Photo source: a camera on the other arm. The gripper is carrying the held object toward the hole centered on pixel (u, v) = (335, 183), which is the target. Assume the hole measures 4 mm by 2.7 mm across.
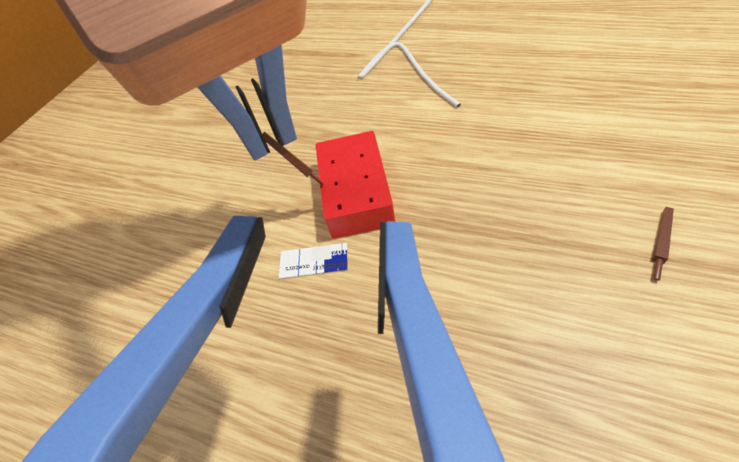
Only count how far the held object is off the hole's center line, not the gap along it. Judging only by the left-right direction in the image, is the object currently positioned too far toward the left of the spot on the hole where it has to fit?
Yes
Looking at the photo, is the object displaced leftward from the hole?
Yes
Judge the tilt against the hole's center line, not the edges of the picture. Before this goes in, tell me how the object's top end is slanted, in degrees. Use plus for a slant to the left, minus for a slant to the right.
+26°
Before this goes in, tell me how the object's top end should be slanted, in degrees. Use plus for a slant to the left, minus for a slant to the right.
-26°
